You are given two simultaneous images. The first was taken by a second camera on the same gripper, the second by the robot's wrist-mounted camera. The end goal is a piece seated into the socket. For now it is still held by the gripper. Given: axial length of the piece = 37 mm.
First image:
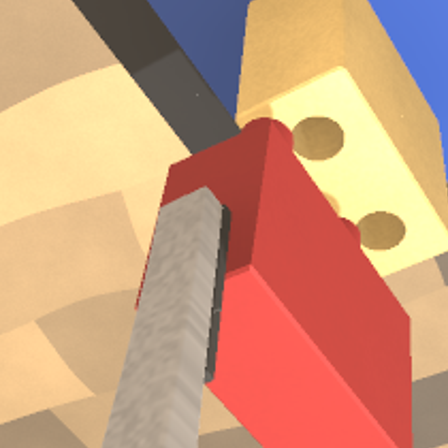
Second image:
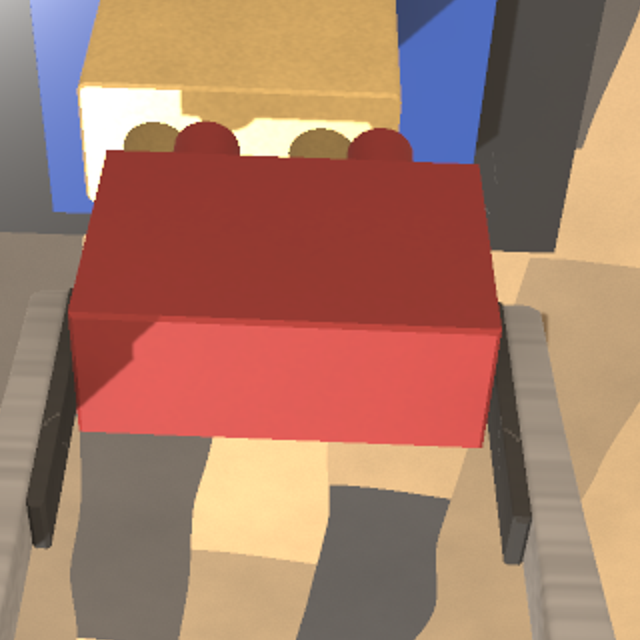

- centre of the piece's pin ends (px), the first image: (302, 186)
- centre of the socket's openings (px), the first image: (350, 186)
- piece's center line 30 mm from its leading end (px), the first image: (286, 347)
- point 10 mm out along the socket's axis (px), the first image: (351, 231)
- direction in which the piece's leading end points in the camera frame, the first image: [0.07, -0.69, 0.72]
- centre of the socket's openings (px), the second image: (238, 151)
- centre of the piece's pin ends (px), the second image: (293, 149)
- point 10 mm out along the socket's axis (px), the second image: (233, 207)
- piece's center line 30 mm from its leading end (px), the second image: (284, 330)
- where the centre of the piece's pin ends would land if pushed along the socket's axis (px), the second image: (294, 124)
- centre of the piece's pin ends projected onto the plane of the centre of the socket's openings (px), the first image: (303, 166)
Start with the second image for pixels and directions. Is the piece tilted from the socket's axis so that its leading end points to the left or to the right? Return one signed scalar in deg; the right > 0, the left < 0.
0
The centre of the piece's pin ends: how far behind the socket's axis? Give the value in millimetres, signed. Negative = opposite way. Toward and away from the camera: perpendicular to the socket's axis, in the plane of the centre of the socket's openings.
-4
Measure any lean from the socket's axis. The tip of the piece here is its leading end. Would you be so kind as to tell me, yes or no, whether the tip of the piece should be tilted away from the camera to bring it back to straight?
No
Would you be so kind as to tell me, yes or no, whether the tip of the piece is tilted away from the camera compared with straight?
Yes
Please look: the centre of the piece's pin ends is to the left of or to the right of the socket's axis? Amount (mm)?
right, 6 mm
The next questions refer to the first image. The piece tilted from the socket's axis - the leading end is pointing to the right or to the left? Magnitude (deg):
right, 3°
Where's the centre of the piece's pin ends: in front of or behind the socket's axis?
in front
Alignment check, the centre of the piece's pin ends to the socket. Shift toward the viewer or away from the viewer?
away
